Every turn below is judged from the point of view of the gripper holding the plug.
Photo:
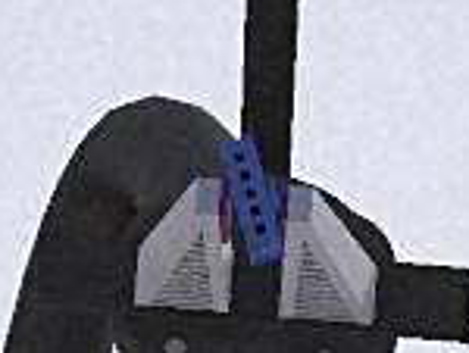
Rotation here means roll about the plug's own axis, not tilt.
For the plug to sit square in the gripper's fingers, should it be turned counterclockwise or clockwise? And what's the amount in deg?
counterclockwise, 21°
